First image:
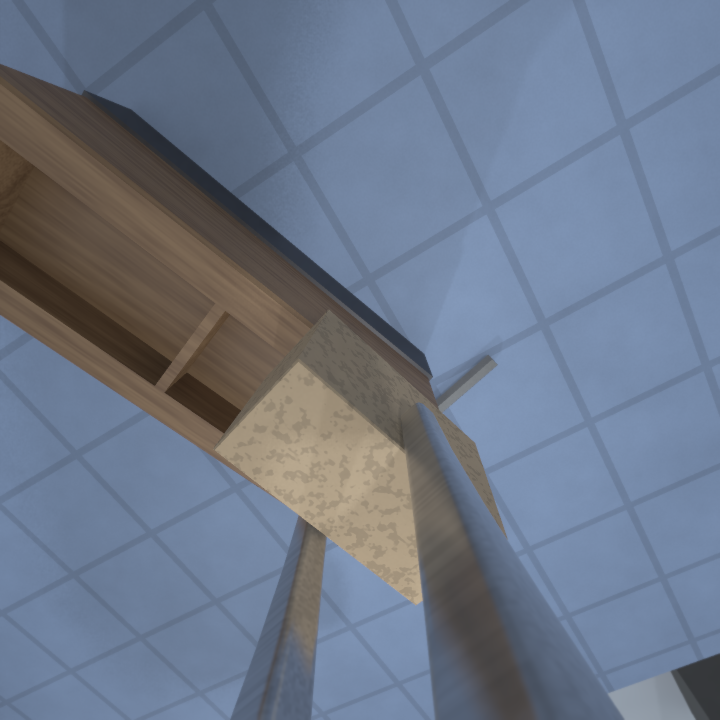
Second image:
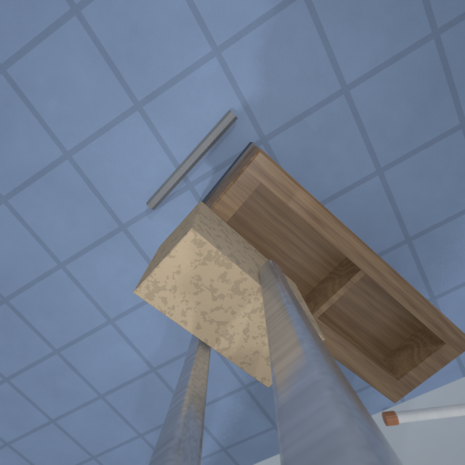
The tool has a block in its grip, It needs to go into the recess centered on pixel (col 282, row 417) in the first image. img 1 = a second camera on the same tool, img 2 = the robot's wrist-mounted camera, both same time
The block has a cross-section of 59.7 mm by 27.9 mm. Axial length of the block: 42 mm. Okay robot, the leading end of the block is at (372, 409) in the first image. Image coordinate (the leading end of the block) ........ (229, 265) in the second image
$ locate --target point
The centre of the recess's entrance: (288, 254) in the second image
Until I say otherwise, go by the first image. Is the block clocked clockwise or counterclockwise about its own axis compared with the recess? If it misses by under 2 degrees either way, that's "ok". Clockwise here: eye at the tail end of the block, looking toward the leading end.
clockwise

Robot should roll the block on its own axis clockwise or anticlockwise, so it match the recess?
anticlockwise

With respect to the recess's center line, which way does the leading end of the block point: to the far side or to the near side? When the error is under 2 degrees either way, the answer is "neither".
neither

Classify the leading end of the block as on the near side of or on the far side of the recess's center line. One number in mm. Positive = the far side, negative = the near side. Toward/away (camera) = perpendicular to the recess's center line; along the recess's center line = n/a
-10

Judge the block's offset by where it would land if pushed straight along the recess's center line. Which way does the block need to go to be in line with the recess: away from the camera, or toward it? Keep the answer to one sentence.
It needs to go away from the camera.

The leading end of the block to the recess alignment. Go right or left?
left

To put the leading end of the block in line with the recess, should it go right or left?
left

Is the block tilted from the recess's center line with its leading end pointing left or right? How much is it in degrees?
right, 3 degrees

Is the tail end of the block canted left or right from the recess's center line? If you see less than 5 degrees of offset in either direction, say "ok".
ok
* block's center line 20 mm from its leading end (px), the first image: (369, 443)
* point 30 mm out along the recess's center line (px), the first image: (259, 472)
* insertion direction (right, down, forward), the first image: [0.00, -0.34, 0.94]
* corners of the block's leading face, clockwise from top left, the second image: (200, 201), (293, 282), (254, 319), (161, 245)
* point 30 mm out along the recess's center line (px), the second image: (303, 285)
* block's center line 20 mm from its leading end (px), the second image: (231, 285)
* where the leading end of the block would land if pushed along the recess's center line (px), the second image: (230, 262)
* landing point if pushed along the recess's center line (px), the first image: (372, 405)

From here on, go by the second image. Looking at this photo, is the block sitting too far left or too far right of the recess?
It's sitting too far left.

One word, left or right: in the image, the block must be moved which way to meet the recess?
right
